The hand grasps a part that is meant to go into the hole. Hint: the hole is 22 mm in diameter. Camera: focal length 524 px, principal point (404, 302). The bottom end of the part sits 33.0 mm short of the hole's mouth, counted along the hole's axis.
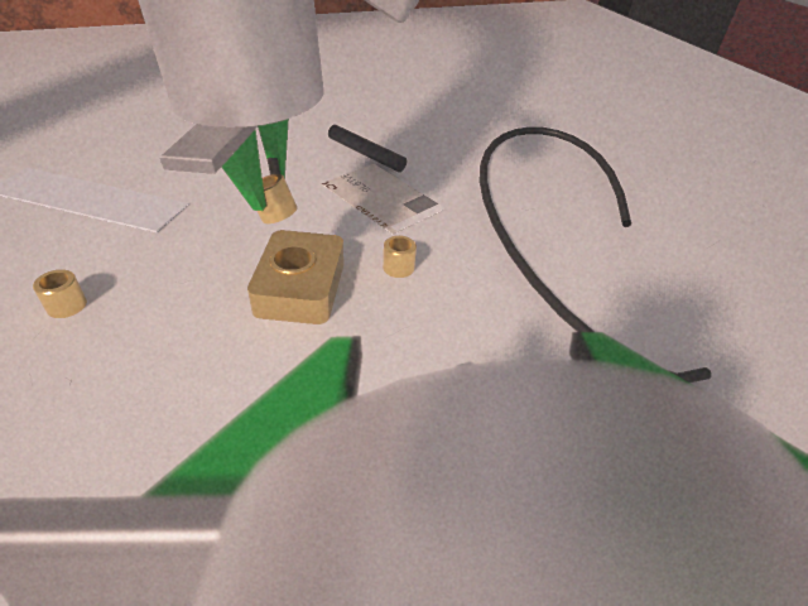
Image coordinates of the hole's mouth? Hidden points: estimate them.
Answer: (292, 258)
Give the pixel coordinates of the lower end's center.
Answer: (279, 213)
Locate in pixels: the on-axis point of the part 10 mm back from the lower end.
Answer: (271, 197)
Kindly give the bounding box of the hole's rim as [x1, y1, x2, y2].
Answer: [274, 246, 311, 269]
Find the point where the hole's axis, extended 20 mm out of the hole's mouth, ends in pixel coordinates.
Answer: (289, 230)
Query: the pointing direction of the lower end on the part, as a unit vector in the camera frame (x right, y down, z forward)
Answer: [0.28, 0.77, 0.58]
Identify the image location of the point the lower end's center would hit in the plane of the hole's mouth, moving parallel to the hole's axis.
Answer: (285, 260)
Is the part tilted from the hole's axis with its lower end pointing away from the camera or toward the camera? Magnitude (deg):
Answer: Toward, 10.6°
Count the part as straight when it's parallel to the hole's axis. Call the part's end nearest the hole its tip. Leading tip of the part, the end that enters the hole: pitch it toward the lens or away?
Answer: Away
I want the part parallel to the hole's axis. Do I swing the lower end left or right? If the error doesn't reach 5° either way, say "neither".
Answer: Left
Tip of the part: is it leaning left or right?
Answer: Right.
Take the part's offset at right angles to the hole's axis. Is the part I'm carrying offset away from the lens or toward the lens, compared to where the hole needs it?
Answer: It's offset toward the lens.
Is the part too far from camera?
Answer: No
